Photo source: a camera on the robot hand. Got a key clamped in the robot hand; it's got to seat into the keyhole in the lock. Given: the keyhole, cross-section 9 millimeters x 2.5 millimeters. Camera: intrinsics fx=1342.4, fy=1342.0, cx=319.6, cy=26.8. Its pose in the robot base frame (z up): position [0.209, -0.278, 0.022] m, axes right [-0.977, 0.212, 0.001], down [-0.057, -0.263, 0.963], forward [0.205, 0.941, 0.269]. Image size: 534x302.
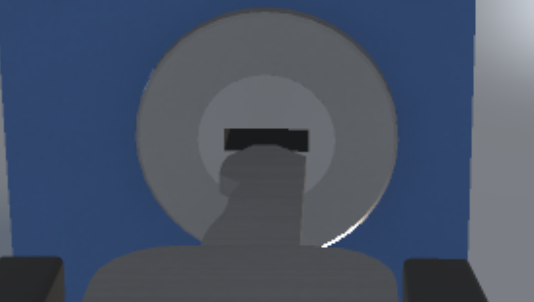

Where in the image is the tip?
(265, 154)
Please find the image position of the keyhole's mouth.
(266, 140)
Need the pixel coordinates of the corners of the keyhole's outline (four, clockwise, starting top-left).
(223, 128), (308, 129), (309, 151), (224, 151)
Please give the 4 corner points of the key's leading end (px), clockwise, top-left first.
(252, 145), (277, 145), (277, 164), (253, 164)
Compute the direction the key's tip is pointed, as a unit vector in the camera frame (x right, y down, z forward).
[0.02, -0.27, 0.96]
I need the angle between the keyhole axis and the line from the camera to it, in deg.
21°
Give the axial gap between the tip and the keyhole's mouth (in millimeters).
4 mm
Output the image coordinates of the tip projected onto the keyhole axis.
(264, 155)
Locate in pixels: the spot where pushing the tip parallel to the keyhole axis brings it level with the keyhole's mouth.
(267, 139)
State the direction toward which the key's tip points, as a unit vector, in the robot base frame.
[0.20, 0.98, 0.00]
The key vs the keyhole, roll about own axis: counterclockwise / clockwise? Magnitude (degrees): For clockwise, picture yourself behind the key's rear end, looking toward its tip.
0°
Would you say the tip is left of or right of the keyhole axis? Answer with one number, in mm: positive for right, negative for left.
0
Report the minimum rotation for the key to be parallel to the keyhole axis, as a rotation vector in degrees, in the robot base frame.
[0, 0, 0]
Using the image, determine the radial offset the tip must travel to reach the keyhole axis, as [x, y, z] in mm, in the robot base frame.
[0.1, 0.0, 0.0]
